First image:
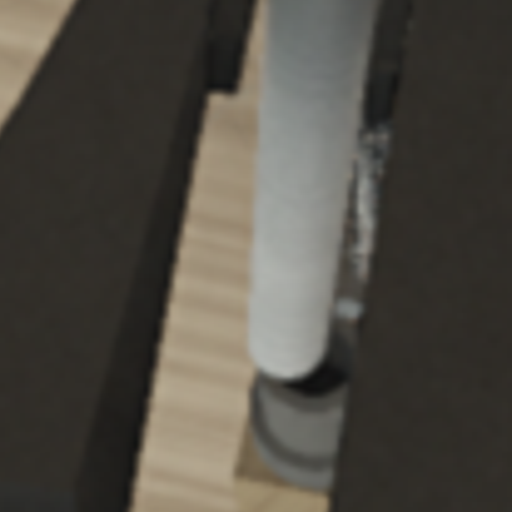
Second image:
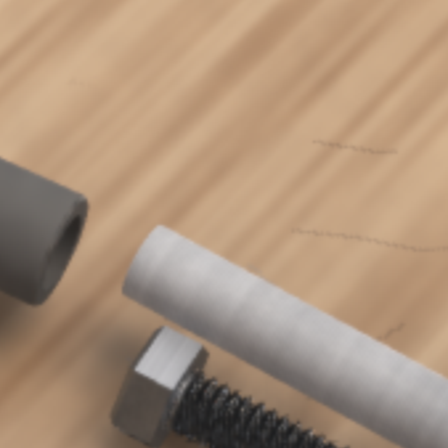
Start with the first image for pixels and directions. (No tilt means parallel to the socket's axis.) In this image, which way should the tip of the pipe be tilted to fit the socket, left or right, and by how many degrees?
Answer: Right, 5 degrees
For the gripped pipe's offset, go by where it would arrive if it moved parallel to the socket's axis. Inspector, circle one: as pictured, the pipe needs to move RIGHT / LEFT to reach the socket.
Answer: Right
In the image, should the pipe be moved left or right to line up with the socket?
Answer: Right
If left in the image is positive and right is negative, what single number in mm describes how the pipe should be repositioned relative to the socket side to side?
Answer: -3.0 mm
